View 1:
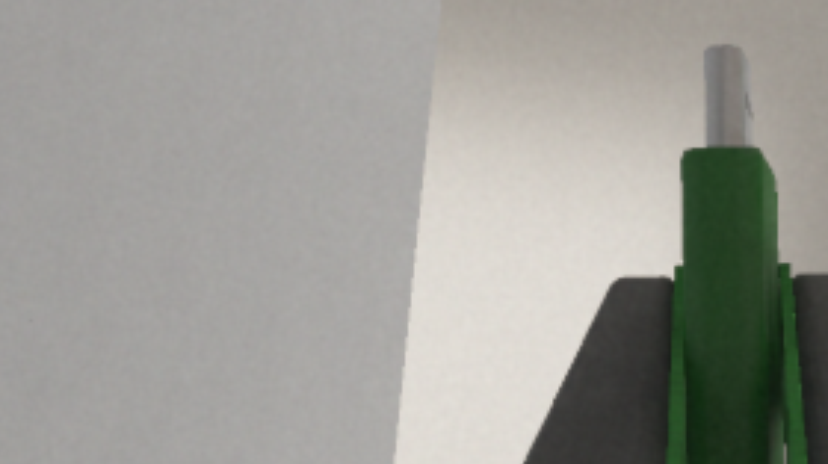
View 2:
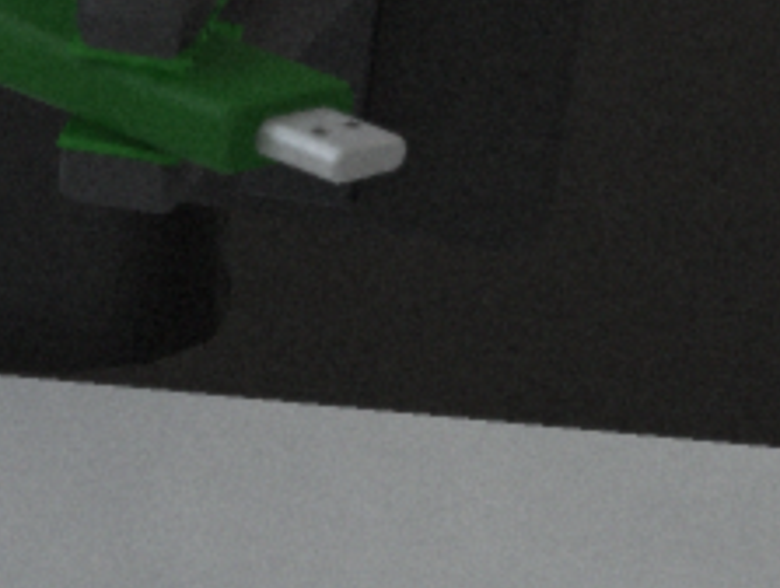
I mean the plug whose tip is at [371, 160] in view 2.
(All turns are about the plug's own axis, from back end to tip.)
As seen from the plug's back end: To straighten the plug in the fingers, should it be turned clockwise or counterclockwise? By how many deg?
clockwise, 5°
